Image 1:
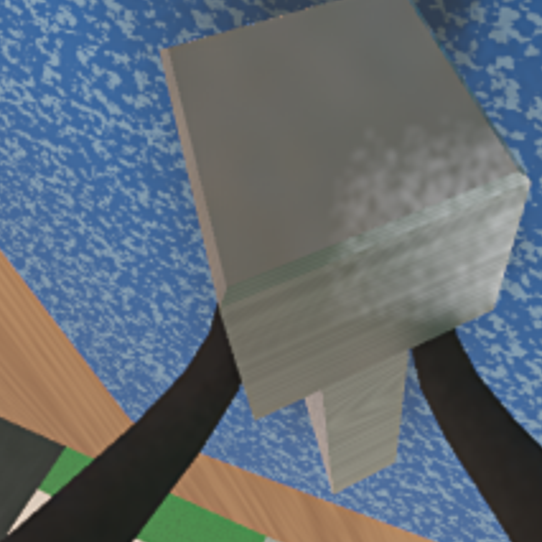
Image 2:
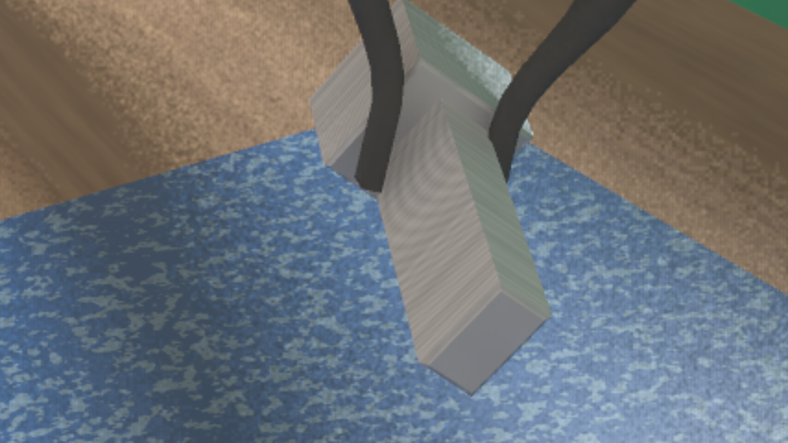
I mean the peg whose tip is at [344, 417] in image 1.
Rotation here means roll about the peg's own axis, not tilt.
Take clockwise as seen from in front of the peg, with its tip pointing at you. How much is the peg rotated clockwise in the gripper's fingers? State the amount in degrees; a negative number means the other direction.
+22.5

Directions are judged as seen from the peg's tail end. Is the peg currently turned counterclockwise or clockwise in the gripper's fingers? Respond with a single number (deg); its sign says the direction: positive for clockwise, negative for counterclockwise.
-22.5

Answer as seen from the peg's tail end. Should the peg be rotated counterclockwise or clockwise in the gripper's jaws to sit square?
Clockwise

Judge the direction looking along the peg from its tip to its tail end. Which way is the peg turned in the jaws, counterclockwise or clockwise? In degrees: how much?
22.5° clockwise
